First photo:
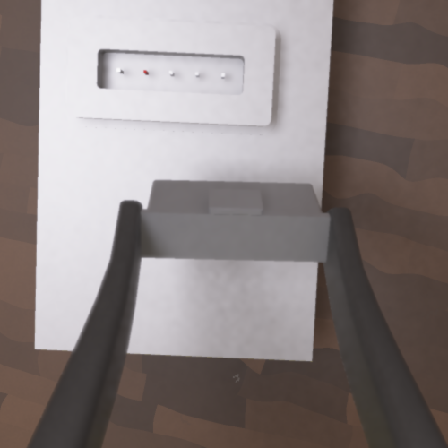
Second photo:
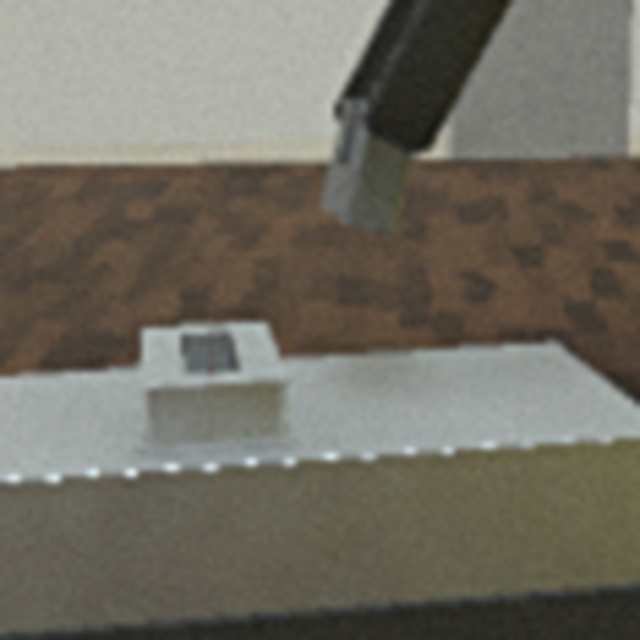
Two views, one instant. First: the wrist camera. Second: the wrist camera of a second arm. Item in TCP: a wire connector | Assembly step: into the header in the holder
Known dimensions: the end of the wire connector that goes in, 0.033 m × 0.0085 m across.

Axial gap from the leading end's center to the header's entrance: 19 mm
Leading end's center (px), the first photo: (232, 200)
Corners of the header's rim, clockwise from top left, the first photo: (97, 48), (244, 55), (242, 95), (96, 88)
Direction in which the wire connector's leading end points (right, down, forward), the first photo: [-0.02, -0.37, 0.93]

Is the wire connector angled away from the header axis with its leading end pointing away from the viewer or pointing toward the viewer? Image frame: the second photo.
Toward
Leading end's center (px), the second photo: (354, 219)

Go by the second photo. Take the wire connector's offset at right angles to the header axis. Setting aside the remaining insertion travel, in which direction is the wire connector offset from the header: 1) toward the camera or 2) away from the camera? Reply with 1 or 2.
2

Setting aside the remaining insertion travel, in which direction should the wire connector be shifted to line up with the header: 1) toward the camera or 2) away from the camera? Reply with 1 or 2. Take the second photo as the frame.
1
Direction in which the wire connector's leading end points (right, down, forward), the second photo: [-0.23, 0.97, 0.11]
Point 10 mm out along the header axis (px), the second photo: (205, 292)

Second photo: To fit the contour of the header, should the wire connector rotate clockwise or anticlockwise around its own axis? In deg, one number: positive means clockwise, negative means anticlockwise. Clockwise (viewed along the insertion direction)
0.9
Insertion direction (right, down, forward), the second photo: [0.04, 0.98, 0.17]
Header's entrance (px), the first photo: (170, 72)

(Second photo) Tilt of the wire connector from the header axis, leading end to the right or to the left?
Left

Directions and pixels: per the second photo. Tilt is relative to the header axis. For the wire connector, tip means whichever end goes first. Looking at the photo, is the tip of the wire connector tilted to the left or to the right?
To the left.
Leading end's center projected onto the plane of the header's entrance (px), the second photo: (358, 325)
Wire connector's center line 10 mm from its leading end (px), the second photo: (368, 163)
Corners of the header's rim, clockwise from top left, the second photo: (180, 334), (230, 331), (241, 372), (183, 375)
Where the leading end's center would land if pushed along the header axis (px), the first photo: (230, 194)

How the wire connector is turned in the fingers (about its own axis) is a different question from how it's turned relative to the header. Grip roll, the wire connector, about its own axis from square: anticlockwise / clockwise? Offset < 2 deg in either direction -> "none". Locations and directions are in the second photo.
none
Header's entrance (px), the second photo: (208, 351)
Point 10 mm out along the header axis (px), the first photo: (167, 67)
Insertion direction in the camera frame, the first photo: [-0.01, -0.11, 0.99]
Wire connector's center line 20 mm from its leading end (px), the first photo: (234, 237)
